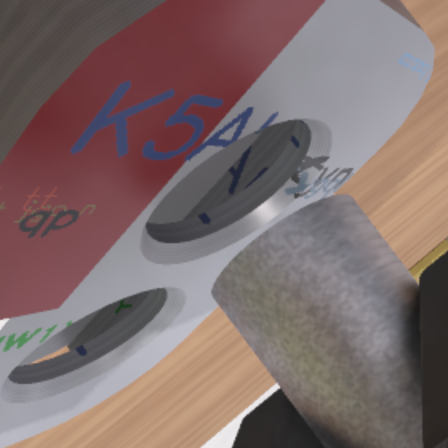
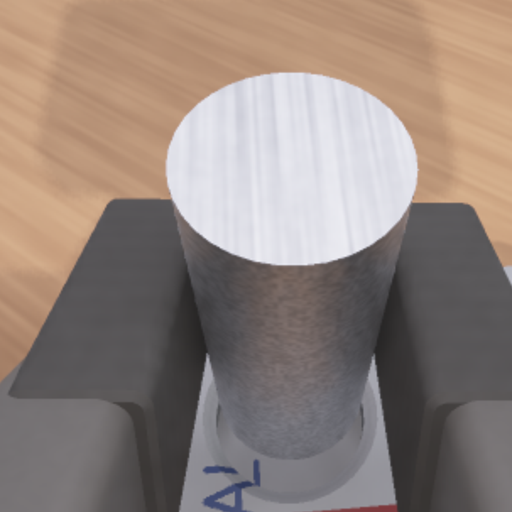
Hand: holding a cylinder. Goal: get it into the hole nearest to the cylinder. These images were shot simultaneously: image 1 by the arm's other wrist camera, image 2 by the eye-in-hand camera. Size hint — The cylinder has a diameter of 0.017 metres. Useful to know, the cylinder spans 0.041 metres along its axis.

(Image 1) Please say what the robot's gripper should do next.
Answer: It's lined up and straight, so guide it straight in.
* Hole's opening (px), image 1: [242, 196]
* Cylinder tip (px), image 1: [285, 249]
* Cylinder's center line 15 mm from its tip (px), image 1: [375, 369]
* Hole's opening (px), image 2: [290, 411]
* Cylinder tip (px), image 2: [290, 387]
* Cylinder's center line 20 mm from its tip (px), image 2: [291, 307]
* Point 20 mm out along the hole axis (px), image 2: [291, 344]
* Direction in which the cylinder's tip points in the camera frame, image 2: [-0.04, 0.57, 0.82]
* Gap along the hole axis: 0.0067 m
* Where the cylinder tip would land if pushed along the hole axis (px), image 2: [290, 406]
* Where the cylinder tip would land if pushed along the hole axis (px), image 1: [245, 196]
